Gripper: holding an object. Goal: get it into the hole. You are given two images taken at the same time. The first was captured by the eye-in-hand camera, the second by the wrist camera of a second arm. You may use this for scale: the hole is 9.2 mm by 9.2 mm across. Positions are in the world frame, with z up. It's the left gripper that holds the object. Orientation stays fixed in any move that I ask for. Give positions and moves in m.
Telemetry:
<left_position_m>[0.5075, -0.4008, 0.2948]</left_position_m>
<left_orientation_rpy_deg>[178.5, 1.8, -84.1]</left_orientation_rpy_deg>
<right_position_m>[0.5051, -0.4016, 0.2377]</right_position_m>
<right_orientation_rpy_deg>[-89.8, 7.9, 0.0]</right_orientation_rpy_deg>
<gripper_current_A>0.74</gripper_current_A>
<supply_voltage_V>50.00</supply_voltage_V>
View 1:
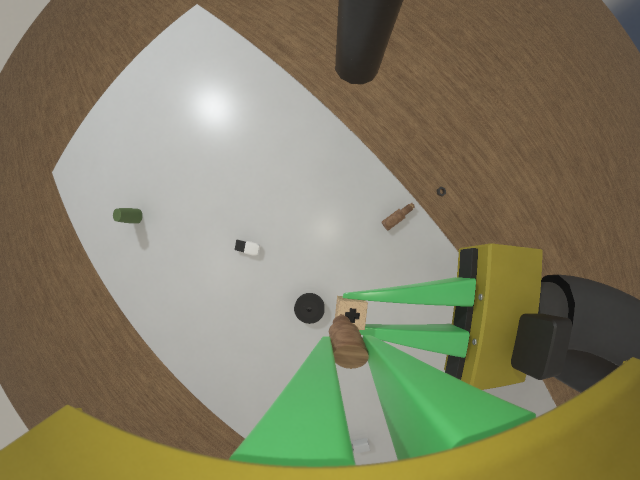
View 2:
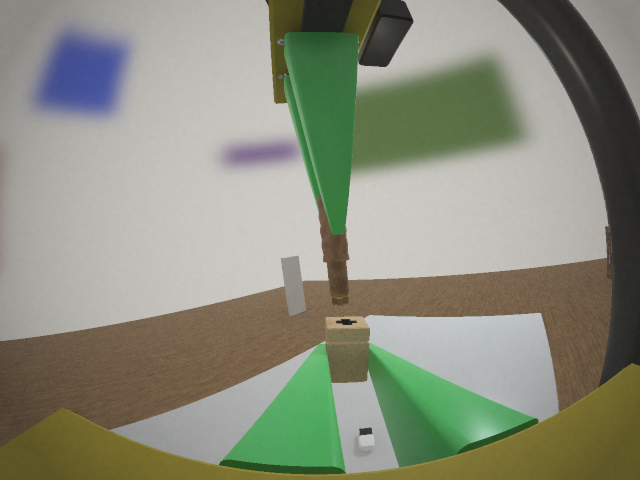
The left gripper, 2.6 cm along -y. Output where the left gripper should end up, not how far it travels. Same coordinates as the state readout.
[0.5075, -0.4268, 0.2948]
